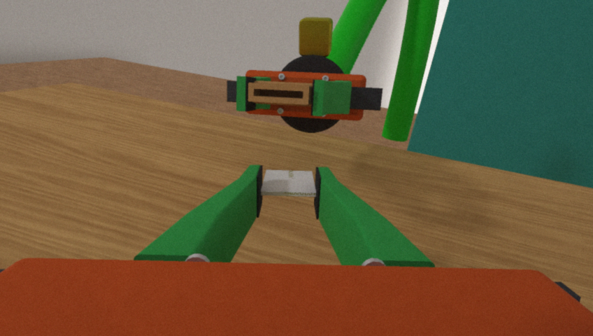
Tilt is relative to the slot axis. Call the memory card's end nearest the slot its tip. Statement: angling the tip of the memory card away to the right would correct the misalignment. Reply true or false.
true
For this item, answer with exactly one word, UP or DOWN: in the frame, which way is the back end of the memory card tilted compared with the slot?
DOWN
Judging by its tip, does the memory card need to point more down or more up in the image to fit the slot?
down
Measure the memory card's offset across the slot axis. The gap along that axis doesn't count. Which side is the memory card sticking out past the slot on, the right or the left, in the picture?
right
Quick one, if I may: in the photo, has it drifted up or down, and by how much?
Down, 40.4 mm
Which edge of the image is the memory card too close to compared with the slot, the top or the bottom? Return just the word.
bottom
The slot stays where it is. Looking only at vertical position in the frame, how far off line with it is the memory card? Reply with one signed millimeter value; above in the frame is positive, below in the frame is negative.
-40.4 mm
